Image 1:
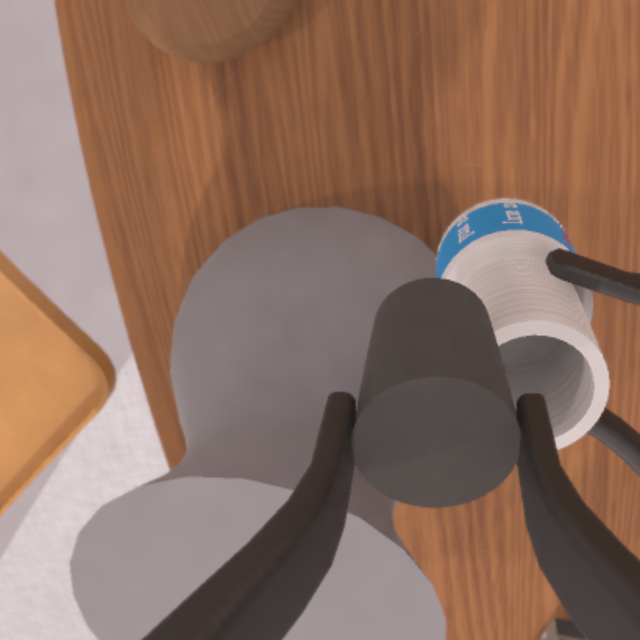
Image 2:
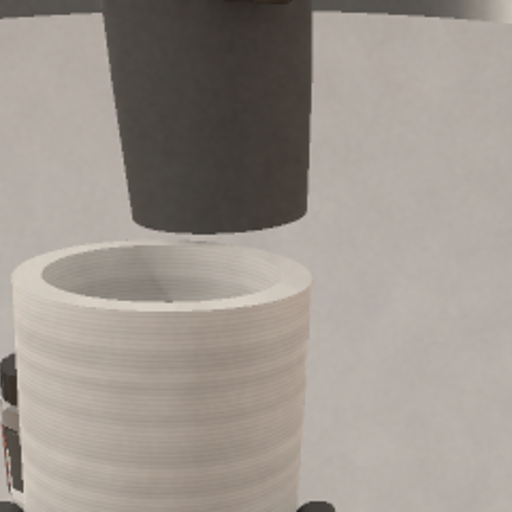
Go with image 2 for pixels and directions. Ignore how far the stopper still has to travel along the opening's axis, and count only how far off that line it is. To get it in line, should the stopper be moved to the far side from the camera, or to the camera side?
To the camera side, 21.2 mm.
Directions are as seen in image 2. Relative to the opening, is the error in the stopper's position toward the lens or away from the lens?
Away from the lens
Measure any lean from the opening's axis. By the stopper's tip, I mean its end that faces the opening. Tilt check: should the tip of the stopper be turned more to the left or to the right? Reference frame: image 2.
left
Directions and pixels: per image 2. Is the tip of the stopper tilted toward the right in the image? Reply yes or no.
yes
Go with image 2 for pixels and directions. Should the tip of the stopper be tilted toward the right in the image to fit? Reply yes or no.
no
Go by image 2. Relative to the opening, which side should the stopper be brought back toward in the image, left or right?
Left
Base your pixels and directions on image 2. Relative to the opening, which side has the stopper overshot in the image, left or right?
Right
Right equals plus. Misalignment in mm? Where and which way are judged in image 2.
5.7 mm
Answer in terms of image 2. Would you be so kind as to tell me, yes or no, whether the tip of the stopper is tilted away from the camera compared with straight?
Yes
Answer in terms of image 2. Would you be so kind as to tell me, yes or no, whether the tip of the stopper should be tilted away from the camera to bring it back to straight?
No
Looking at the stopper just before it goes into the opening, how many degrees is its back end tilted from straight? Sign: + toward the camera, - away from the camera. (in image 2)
+3°
